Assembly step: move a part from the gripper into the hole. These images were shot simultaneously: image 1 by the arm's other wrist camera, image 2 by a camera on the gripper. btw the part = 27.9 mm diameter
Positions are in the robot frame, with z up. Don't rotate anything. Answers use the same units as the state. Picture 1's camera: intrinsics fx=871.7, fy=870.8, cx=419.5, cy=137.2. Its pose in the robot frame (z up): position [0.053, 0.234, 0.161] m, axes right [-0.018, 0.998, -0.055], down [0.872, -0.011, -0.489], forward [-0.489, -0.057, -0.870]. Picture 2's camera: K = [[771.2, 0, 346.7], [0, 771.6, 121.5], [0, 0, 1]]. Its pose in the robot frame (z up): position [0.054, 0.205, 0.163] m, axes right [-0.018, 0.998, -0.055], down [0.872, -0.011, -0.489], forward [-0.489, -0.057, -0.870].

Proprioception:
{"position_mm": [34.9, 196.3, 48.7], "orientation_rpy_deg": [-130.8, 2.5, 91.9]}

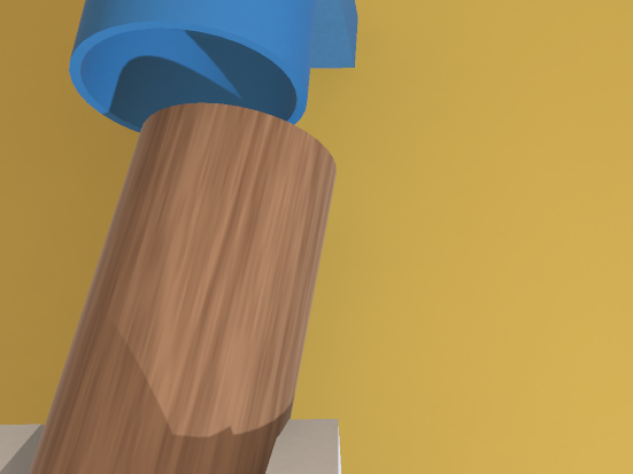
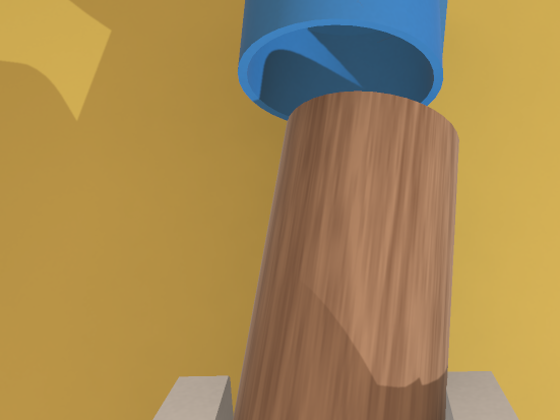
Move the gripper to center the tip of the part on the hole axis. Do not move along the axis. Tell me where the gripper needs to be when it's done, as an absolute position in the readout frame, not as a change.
[34.9, 191.8, 59.7]
